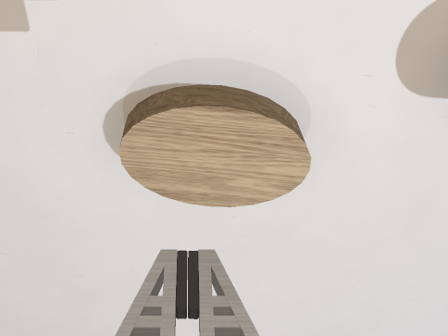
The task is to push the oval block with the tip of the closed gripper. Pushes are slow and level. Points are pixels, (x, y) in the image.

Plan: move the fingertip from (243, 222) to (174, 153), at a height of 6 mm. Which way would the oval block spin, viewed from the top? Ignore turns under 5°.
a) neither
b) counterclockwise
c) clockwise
c
